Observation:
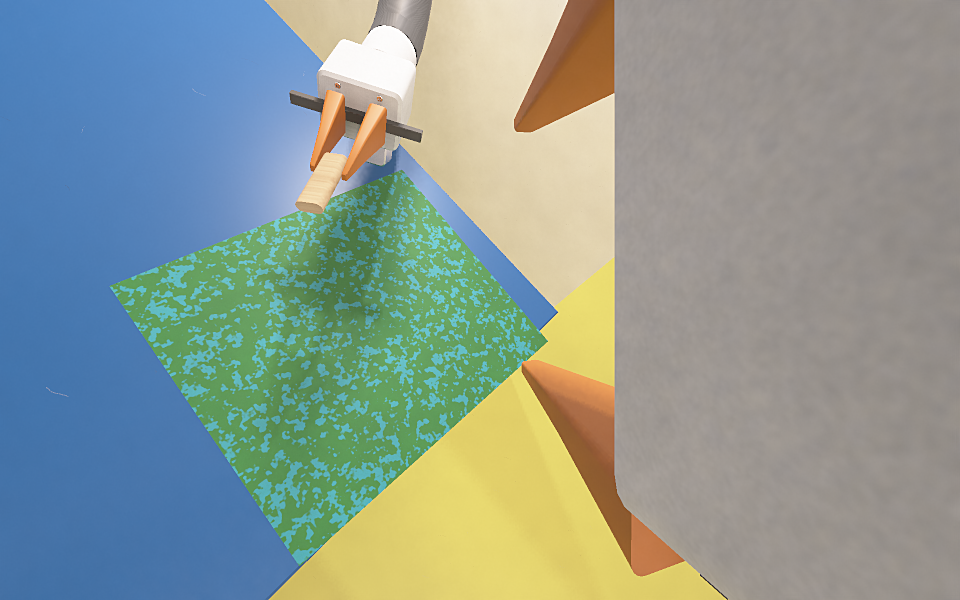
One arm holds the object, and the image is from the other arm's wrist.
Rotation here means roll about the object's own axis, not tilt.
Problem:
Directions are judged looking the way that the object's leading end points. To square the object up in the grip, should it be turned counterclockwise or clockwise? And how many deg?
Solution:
counterclockwise, 12.6°
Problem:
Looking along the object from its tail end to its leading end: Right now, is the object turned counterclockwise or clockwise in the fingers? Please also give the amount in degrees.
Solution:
clockwise, 12.6°
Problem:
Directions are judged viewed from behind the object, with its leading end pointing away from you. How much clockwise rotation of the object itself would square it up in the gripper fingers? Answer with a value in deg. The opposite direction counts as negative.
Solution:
-12.6
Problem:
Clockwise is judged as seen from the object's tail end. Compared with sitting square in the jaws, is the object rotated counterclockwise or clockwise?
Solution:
clockwise
